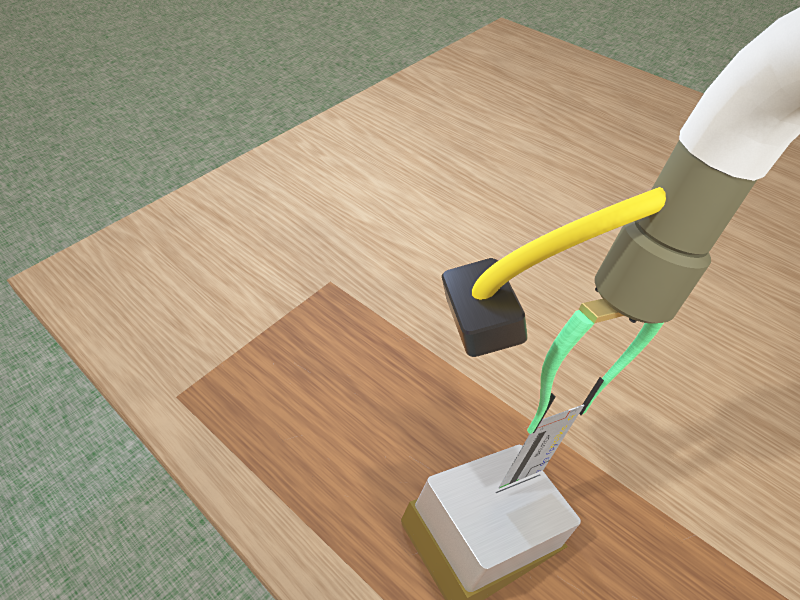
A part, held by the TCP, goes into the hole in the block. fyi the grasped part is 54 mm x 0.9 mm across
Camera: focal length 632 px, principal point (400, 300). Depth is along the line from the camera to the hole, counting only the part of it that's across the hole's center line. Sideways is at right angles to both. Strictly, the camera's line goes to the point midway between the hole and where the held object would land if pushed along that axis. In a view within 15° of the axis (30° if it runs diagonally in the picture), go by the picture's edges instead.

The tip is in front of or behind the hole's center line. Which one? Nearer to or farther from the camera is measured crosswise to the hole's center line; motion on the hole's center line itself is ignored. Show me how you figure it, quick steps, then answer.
Tip at (521, 478), hole at (518, 483)
Gap along the axis ≈ 13.0 mm
Pushed straight in, it lands at (515, 487)
Its miss has a component of 4.9 px toward the viewer
Scale that way ≈ 0.84 px/mm
Offset = 4.9 / 0.84 = 5.8 mm
=> in front
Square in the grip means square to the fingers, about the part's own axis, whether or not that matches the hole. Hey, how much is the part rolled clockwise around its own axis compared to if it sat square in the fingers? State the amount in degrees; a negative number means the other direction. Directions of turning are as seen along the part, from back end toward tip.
0
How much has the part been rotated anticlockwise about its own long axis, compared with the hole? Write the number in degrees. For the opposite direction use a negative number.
+1
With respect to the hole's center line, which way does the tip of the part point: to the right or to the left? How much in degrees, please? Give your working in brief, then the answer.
Tip at (521, 478)
50 mm back along its center line: (543, 441)
If it were straight, that would be at (544, 443)
The difference has a component of 1.3 px to the left
At about 1.28 px/mm, that's 1.3 / 1.28 = 1.0 mm
Its back end leans asin(1.0 / 50) = 1° that way, so its tip points to the right
=> right, 1 degree
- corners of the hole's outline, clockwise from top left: (496, 491), (539, 474), (540, 475), (496, 493)
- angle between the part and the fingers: 0 degrees
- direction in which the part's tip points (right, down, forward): [-0.26, 0.77, 0.58]
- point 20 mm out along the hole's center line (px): (527, 470)
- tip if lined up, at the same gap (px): (524, 474)
